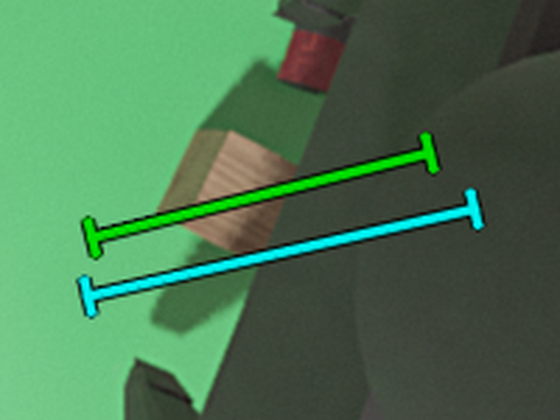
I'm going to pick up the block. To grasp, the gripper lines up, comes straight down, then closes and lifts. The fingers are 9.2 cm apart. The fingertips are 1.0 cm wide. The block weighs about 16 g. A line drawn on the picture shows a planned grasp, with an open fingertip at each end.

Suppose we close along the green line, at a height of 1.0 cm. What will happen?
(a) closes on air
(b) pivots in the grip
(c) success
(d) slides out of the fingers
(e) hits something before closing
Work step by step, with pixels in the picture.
Open fingertips: (92, 237) and (429, 152)
Way in: clear.
The fingers overlap it by 2.8 cm from their tips.
Width at the pads: 3.6 cm
Once gripped, the pads press on it head-on.
Weight: about 16 g
Center of mass: (237, 198), 0.2 cm horizontally from the middle of where it's gripped
The pads can hold that.
Answer: c
